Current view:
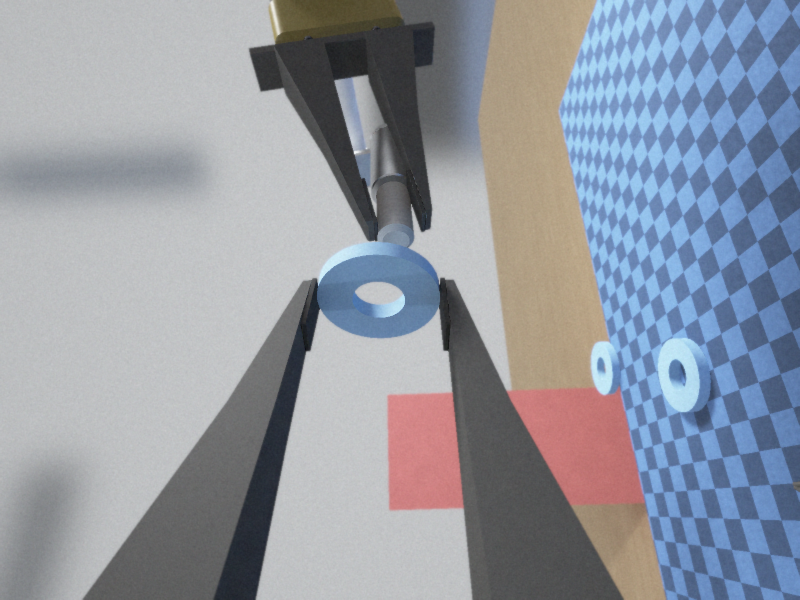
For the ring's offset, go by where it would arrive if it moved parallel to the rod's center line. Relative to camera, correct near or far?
Far
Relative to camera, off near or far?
Near
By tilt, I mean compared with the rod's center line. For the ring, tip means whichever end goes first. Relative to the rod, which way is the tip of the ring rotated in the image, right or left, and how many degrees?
Right, 3 degrees
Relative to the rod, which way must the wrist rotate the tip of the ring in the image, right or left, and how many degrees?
Left, 3 degrees
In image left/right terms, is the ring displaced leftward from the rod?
Yes
